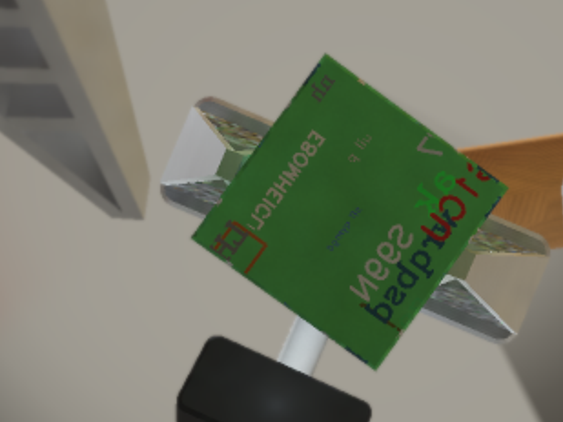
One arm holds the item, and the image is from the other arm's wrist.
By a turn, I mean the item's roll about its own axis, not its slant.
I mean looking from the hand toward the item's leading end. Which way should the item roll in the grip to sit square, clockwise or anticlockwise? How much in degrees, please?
clockwise, 13°
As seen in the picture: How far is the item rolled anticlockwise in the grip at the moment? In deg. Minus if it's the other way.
-13
